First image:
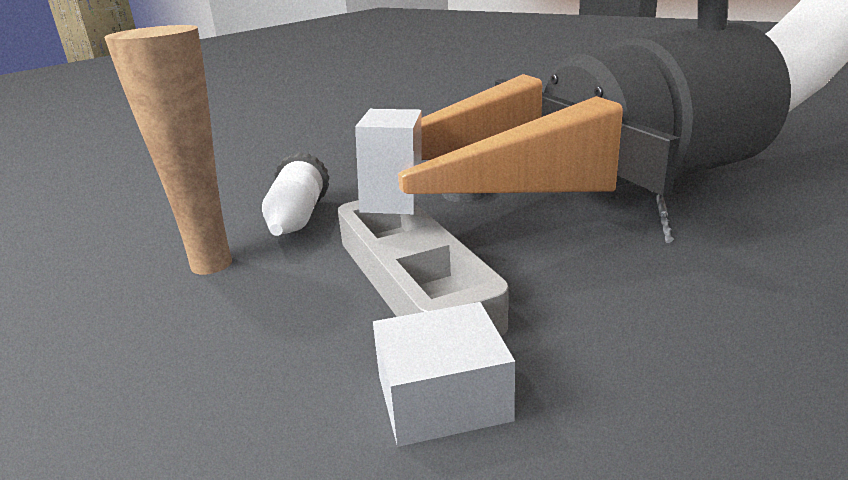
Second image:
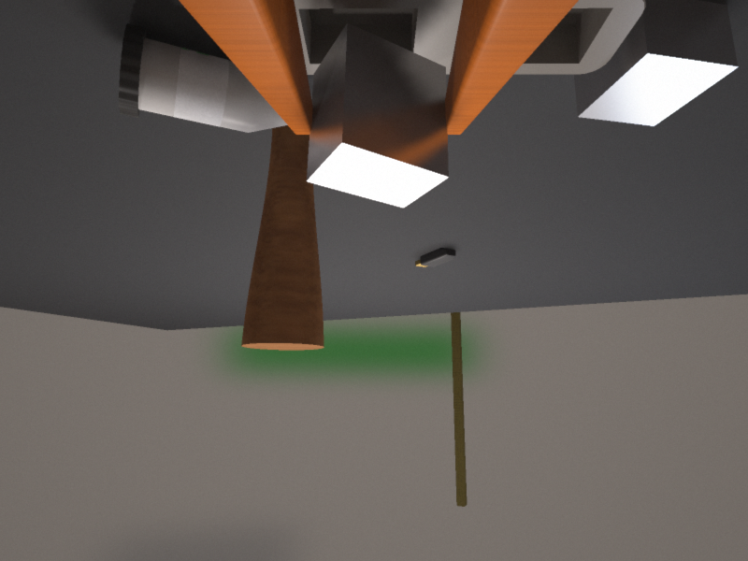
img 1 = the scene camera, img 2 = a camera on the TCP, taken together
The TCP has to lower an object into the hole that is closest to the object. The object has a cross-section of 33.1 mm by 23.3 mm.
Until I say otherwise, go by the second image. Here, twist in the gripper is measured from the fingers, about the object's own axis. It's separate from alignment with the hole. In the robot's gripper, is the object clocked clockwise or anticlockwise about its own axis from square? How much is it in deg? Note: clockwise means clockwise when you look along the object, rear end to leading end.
clockwise, 29.9°
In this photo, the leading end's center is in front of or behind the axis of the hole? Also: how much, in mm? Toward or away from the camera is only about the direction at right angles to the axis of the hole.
in front, 0.4 mm
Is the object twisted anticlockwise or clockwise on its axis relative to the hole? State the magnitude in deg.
clockwise, 29.9°
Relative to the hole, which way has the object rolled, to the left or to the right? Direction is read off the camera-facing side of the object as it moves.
right
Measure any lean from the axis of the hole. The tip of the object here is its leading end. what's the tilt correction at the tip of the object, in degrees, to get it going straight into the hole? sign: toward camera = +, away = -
+4.2°
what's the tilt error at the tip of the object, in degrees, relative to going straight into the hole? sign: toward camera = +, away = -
-4.2°
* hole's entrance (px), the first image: [388, 217]
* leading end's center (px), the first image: [392, 199]
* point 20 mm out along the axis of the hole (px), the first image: [385, 177]
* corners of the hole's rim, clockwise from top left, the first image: [352, 210], [399, 199], [428, 225], [377, 238]
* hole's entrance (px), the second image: [359, 38]
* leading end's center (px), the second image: [378, 70]
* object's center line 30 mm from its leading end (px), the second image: [377, 157]
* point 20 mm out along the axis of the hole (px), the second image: [359, 95]
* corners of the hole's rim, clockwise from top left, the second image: [298, 8], [418, 8], [412, 63], [309, 63]
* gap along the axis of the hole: 11.5 mm
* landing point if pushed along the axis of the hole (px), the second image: [379, 37]
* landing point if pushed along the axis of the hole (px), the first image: [394, 222]
